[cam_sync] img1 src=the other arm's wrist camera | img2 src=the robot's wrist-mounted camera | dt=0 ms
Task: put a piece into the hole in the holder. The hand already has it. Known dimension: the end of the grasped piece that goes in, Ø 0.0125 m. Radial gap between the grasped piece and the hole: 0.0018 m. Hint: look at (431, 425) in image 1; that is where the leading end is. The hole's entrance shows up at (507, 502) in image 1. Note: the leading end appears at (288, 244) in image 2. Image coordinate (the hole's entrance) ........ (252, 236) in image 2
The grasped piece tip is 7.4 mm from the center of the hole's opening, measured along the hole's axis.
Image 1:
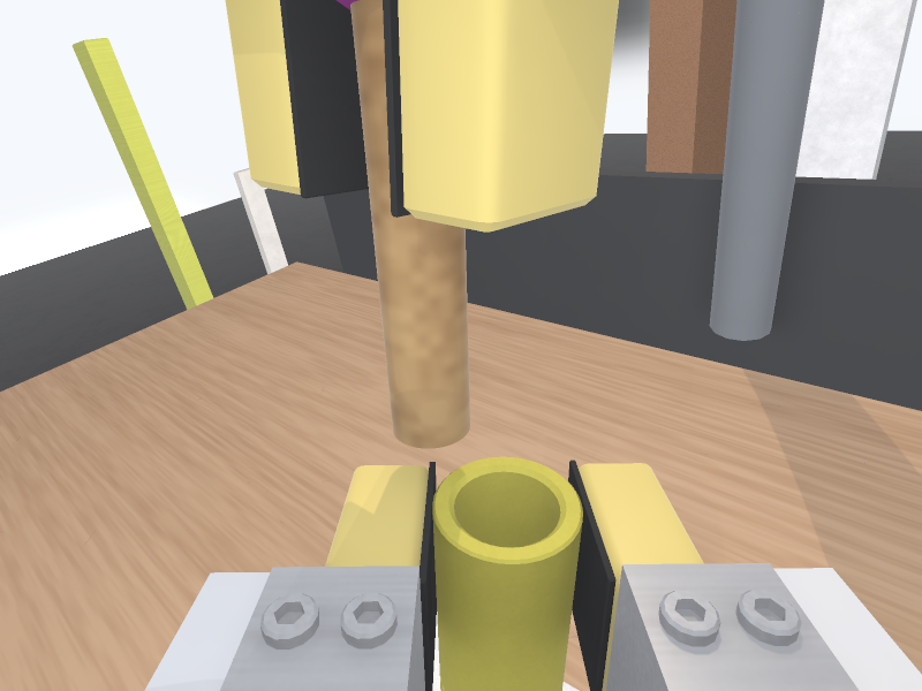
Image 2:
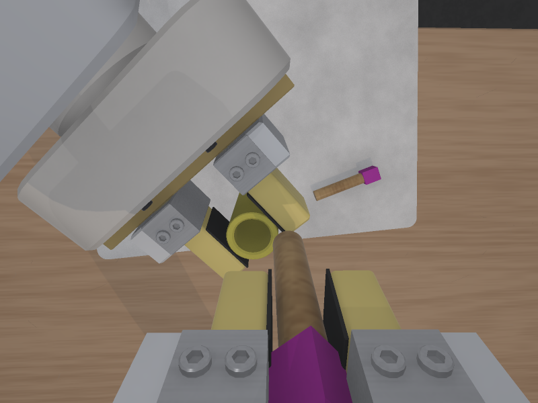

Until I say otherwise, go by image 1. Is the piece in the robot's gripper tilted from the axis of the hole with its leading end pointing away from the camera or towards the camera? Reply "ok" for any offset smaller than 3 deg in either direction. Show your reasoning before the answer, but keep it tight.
If it were straight, the piece would be seen about 55° from end-on
It's seen about 57° from end-on
Its back end leans 57 - 55 = 2° away from the camera, so its leading end points towards the camera
Final answer: ok
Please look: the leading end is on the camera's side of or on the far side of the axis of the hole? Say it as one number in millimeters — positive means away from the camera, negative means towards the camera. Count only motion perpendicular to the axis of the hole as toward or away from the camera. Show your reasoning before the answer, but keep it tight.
Image 1: leading end at (431, 425), hole at (507, 502)
Image 2: leading end at (288, 244), hole at (252, 236)
Let g be the gap along the axis, d the offset away from image 1's camera, and s the offset to the right in image 1
s ≈ -11.7 mm
In image 1 it looks 11.2 mm out along the axis: 0.74 g + 0.67 d + 0.06 s = 11.2
In image 2 it looks 14.9 mm across the axis (right is positive): 0.75 d - 0.66 s = 14.9
Solving: g = 7.4 mm, d = 9.6 mm
Final answer: 9.6
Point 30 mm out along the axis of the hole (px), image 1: (513, 321)
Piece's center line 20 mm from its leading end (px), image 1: (424, 309)
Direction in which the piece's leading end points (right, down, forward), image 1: [0.03, 0.90, 0.43]
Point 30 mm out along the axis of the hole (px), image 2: (246, 275)
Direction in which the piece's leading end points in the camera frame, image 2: [-0.01, -0.35, 0.94]
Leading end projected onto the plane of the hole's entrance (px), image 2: (287, 236)
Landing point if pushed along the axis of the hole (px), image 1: (433, 462)
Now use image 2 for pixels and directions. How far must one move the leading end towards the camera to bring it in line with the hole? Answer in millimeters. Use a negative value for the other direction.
-0.7
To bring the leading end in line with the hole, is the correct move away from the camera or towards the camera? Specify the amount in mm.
0.7 mm away
